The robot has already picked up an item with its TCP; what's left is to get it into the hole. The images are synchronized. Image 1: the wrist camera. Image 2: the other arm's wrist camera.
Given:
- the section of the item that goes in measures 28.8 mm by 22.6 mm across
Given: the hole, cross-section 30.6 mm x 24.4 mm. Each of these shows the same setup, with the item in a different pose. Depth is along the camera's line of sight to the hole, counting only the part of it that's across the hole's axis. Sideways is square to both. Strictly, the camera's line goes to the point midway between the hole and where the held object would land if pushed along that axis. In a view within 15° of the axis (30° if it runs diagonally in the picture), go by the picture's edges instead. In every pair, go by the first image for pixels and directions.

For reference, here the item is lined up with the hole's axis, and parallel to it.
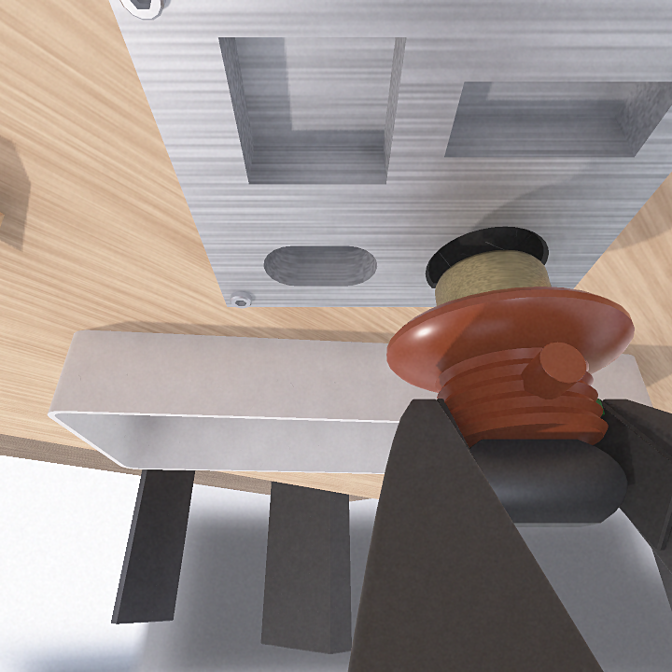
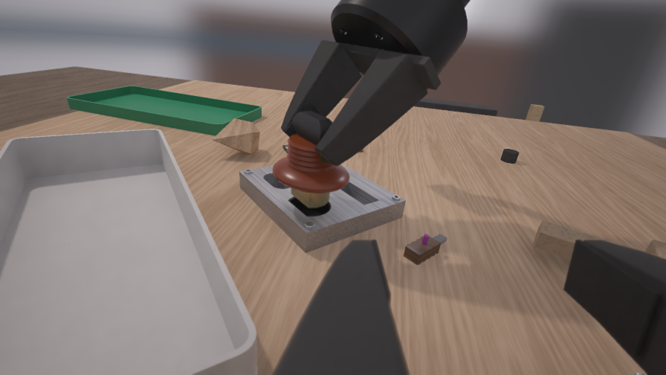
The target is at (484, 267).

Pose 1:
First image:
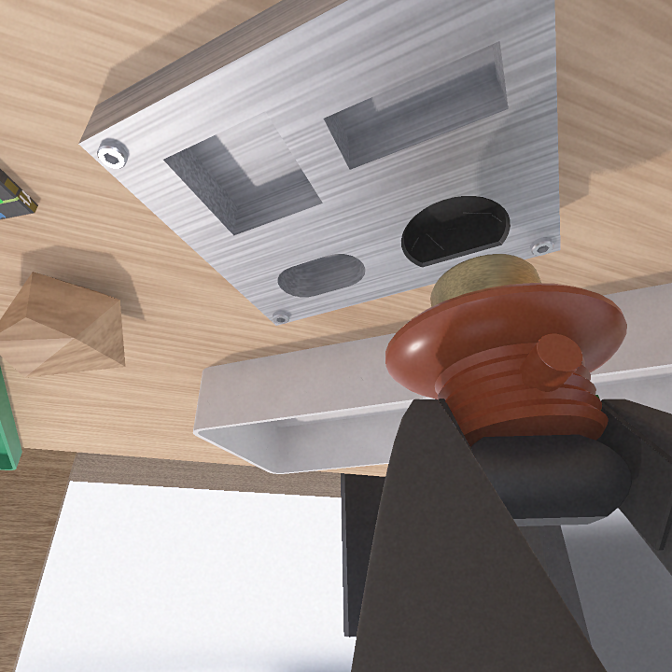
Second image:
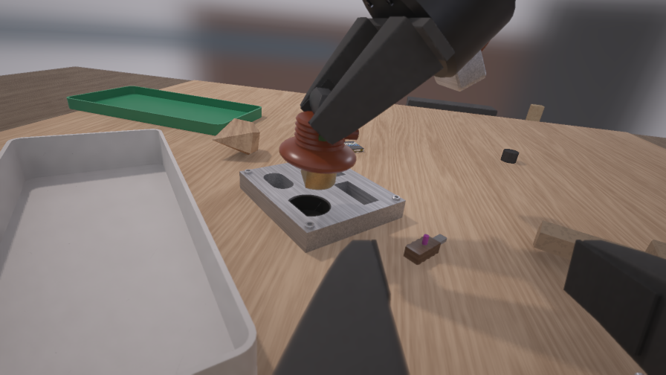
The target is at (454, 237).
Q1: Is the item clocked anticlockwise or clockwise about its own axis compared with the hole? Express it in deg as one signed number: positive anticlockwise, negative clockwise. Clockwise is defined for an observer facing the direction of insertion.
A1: -24.8
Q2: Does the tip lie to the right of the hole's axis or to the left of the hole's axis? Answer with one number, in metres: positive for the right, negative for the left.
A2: 0.0044
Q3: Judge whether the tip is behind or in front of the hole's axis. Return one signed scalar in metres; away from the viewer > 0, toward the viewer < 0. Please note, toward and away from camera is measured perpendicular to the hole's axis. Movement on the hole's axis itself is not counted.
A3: -0.0005
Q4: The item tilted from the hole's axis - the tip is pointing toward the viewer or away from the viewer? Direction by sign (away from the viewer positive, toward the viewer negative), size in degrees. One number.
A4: 2.0
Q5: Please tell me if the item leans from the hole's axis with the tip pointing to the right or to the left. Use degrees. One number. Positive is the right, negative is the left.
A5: -1.7
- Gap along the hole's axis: 0.0212 m

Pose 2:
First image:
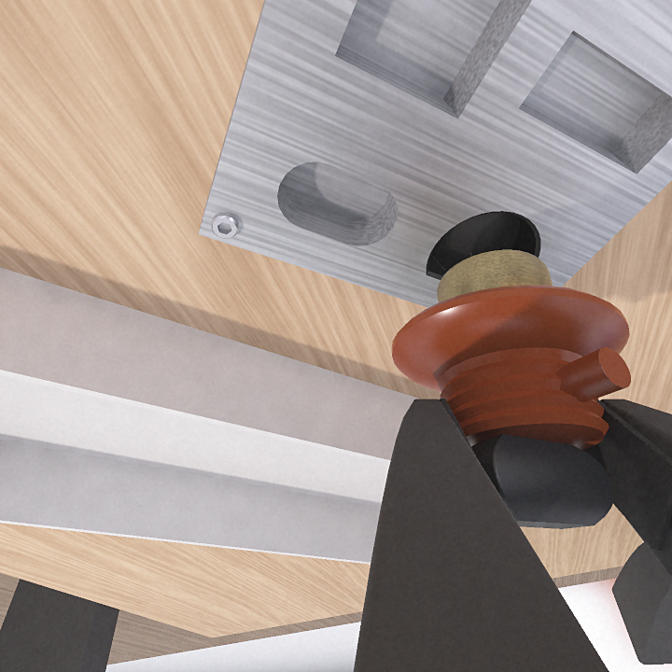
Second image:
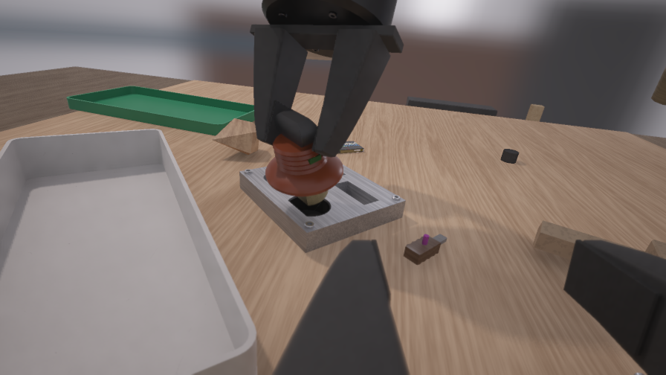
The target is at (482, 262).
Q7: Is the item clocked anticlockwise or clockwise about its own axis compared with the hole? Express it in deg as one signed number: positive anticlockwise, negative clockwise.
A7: 0.6
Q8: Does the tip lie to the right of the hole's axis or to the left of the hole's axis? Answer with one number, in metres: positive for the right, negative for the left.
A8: -0.0007
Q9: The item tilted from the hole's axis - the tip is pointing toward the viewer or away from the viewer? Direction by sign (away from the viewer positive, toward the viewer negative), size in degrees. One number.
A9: -10.5
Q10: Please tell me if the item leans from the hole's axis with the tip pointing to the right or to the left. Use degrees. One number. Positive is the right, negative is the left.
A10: 11.9
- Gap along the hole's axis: 0.0091 m

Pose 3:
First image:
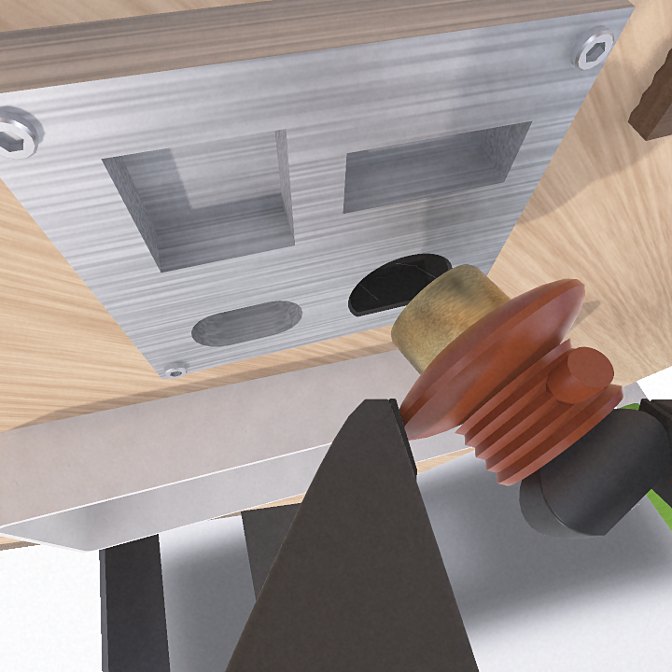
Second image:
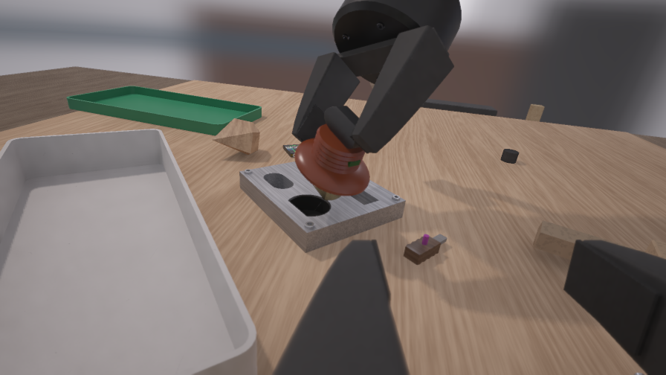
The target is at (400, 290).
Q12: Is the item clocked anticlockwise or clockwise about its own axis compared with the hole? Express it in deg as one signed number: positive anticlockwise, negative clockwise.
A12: 0.1
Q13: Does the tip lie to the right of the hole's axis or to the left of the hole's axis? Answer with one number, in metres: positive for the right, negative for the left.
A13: 0.0063
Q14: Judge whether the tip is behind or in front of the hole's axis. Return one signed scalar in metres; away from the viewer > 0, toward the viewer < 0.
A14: -0.0096
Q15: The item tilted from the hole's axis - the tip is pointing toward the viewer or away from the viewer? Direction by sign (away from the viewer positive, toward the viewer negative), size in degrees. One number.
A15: -8.0
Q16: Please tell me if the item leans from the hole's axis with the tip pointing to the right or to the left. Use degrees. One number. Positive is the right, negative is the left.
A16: -17.8
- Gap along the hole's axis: 0.0132 m

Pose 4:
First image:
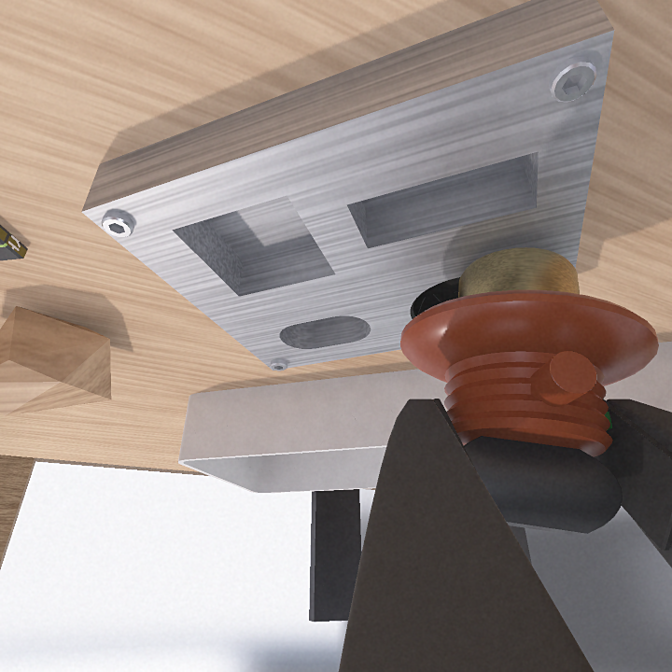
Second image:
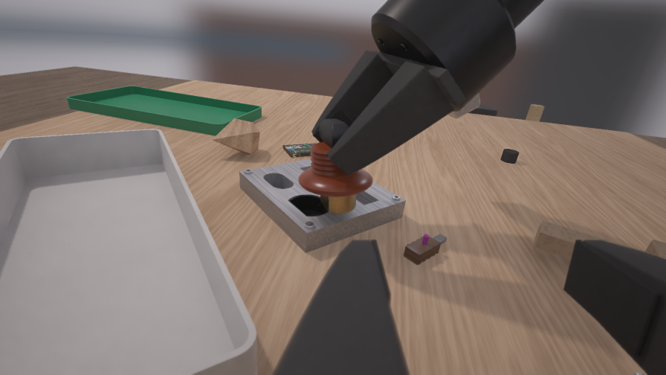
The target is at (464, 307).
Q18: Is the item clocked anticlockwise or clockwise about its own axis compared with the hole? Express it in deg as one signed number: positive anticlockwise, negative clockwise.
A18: -20.9
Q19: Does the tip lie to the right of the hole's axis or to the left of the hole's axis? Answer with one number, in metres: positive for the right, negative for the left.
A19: 0.0148
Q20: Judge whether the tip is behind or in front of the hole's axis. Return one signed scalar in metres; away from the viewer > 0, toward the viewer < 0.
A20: -0.0130
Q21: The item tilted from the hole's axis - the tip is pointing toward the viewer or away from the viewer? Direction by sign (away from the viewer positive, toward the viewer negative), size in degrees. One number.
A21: -0.7
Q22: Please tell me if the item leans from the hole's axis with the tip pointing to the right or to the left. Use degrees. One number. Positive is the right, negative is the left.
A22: 8.8
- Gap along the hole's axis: 0.0023 m

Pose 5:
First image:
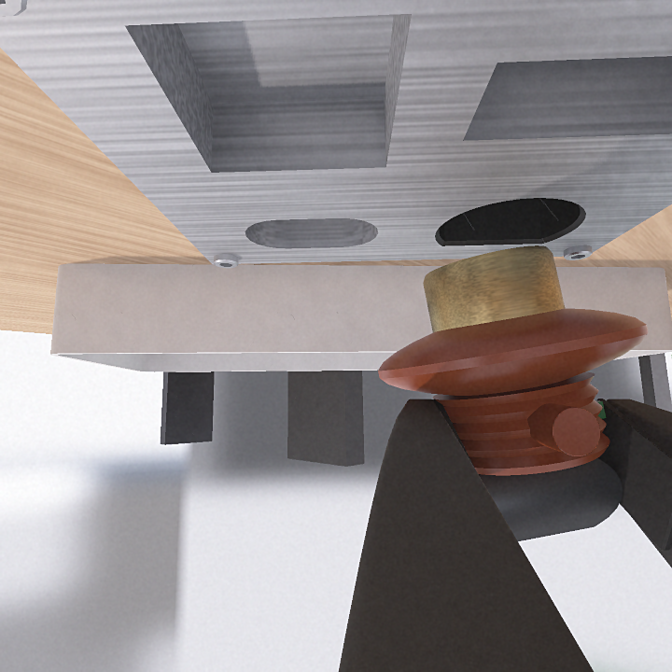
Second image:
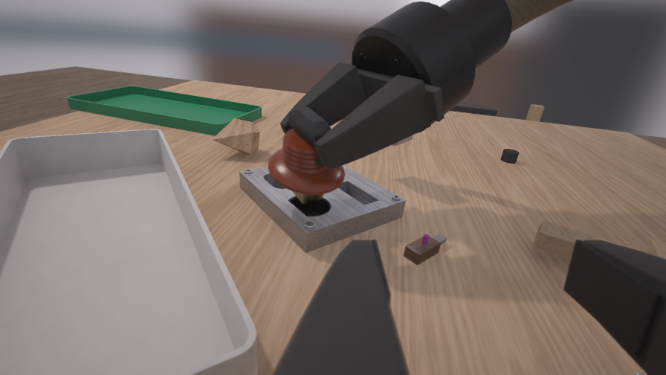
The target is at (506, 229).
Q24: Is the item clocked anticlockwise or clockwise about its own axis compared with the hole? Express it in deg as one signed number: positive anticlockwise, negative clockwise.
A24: -2.1
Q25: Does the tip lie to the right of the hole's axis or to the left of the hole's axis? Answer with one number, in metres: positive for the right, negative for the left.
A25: -0.0055
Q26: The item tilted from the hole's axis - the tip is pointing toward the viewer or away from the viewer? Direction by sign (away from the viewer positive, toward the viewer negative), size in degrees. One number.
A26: -7.9
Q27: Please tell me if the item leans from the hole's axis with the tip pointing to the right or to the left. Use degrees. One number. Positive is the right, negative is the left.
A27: -7.1
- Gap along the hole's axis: 0.0081 m
